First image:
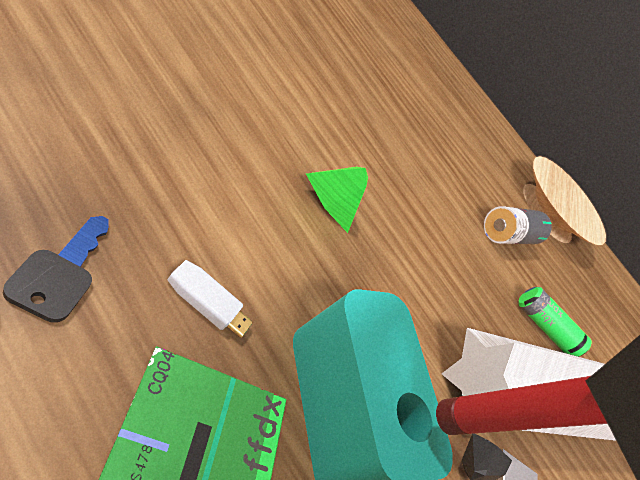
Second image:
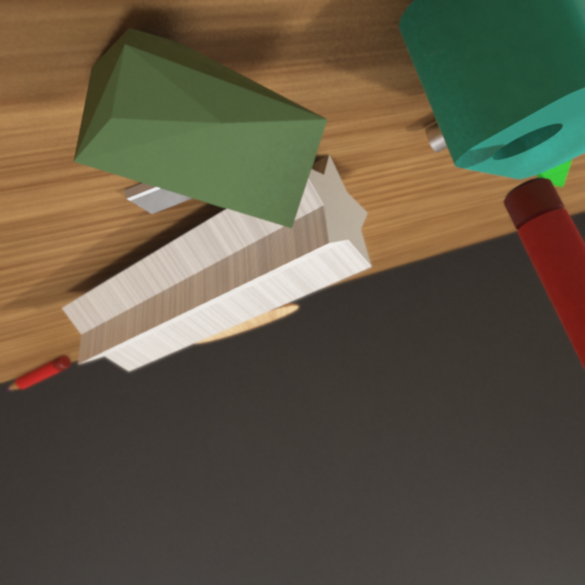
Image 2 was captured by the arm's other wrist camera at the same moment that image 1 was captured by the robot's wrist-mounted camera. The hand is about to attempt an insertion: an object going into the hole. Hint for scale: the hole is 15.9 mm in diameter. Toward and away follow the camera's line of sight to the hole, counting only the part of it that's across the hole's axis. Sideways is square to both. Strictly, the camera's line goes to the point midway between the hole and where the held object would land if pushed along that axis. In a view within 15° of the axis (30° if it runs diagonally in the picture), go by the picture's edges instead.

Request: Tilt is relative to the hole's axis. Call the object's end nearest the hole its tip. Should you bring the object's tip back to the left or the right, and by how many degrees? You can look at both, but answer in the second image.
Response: The right, 3°
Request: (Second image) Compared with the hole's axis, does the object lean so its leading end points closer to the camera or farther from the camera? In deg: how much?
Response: 9° farther
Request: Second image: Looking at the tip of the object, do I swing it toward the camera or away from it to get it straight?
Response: Toward
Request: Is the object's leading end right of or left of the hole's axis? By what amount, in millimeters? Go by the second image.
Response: 4 mm left
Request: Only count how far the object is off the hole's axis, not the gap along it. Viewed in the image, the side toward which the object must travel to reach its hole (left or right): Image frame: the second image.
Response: Right
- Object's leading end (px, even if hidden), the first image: (446, 417)
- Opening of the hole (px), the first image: (414, 416)
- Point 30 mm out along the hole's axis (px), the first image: (486, 391)
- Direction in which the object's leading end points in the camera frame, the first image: [-0.50, 0.39, 0.78]
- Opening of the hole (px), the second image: (526, 142)
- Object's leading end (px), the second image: (524, 188)
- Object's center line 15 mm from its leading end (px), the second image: (554, 246)
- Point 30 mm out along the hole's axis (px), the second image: (578, 262)
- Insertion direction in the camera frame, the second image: [-0.33, -0.94, 0.13]
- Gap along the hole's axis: 10 mm
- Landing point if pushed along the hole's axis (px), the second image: (508, 149)
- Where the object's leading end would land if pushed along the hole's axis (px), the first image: (424, 424)
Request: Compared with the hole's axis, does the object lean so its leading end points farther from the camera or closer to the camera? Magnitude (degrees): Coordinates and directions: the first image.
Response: 6° farther
